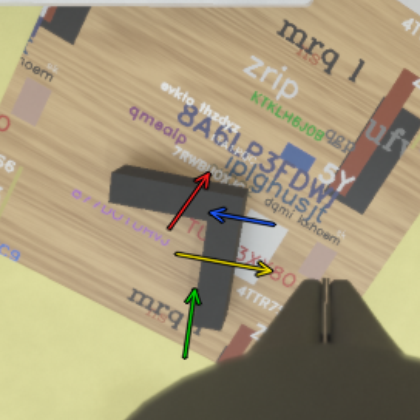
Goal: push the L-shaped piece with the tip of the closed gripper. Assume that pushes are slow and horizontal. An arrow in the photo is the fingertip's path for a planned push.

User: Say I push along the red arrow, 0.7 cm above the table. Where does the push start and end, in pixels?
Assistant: From (169, 228) to (208, 174)

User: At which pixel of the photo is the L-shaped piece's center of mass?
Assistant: (199, 232)

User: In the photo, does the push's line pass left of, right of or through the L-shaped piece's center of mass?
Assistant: Left of it

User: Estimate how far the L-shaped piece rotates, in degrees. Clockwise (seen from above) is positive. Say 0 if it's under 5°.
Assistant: 25
